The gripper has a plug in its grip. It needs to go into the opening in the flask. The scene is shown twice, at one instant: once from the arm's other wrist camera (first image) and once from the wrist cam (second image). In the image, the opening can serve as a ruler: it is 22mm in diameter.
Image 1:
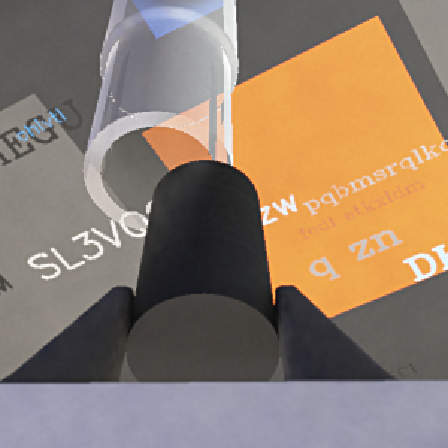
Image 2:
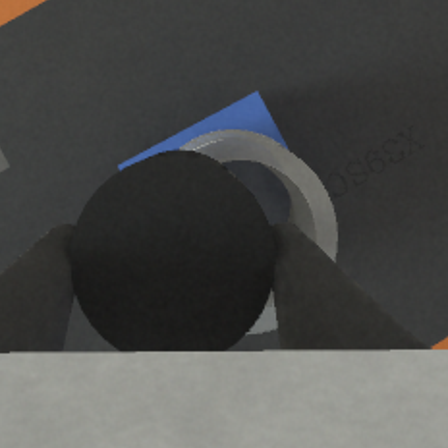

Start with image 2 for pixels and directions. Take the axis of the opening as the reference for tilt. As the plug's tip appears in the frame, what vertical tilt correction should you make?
Tip tilted down
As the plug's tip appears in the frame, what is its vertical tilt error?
Tip tilted up
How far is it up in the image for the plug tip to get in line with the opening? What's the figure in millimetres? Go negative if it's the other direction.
-2.5
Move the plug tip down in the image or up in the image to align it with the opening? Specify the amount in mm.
2.5 mm down
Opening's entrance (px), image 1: (158, 174)
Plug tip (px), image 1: (205, 205)
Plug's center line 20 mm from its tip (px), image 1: (204, 276)
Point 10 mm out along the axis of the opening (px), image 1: (154, 207)
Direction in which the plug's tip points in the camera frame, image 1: [-0.01, -0.47, 0.88]
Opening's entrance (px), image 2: (241, 235)
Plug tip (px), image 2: (179, 220)
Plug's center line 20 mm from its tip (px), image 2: (176, 238)
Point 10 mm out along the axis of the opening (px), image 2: (244, 240)
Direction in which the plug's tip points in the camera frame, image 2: [0.00, 0.11, 0.99]
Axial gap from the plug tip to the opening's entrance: 6.1 mm
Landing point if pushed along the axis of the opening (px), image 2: (180, 217)
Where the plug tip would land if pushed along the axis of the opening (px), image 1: (206, 185)
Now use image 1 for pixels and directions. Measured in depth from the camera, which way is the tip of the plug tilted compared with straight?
Away from the camera
